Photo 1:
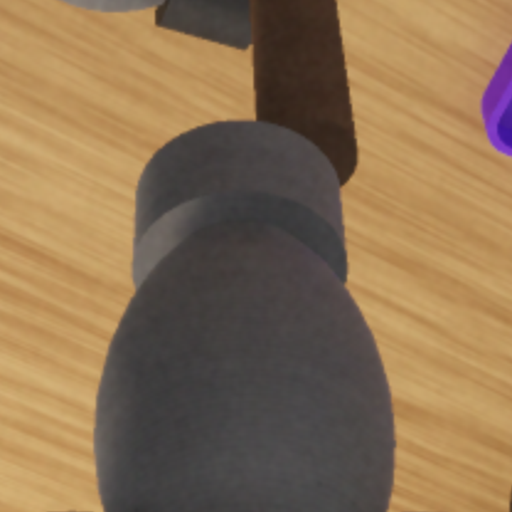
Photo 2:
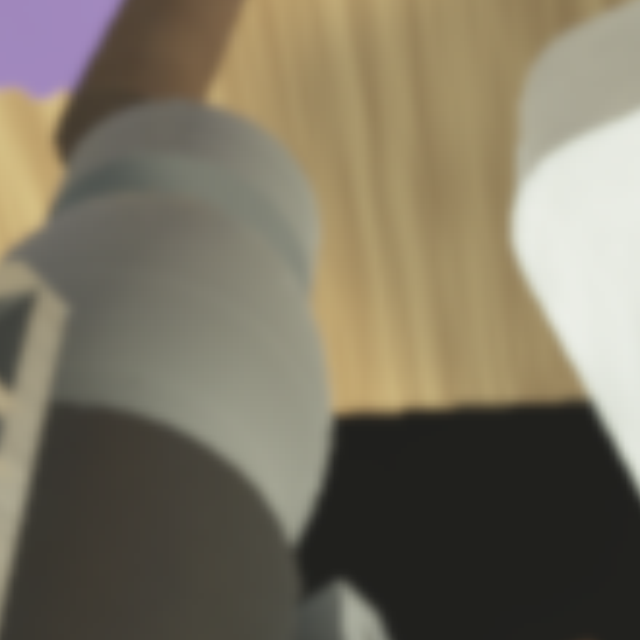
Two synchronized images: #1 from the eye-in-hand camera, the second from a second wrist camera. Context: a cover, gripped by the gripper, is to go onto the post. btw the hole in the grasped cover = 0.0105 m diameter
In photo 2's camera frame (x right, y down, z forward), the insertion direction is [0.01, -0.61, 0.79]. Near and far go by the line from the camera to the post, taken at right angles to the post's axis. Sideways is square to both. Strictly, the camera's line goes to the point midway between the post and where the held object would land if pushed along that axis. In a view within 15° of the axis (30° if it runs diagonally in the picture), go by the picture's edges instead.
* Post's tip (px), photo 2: [117, 147]
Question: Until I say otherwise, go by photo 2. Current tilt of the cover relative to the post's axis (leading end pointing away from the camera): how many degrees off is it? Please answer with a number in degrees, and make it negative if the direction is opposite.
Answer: 3
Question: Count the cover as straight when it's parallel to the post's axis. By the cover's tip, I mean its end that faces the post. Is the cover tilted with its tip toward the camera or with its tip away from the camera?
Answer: It's tilted 3° with its tip away from the camera.
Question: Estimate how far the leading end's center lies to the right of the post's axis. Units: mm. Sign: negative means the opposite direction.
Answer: 7
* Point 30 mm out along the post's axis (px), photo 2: [28, 339]
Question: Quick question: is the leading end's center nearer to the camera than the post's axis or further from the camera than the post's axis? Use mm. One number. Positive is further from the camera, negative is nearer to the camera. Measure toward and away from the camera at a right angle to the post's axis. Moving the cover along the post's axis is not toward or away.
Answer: 1
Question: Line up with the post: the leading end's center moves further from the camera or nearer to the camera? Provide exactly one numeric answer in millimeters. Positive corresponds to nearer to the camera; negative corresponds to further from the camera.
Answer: 1
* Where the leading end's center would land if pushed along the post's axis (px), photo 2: [198, 199]
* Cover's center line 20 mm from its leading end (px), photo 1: [241, 345]
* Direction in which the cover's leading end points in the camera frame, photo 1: [0.01, -0.69, 0.72]
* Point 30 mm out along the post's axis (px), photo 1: [328, 366]
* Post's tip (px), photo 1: [308, 158]
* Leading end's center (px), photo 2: [190, 222]
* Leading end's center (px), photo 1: [238, 199]
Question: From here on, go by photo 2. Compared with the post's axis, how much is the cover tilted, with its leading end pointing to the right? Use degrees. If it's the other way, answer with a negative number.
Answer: -2
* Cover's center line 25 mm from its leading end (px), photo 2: [146, 378]
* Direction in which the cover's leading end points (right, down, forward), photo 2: [-0.05, -0.58, 0.81]
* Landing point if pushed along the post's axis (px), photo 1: [237, 175]
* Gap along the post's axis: 4 mm
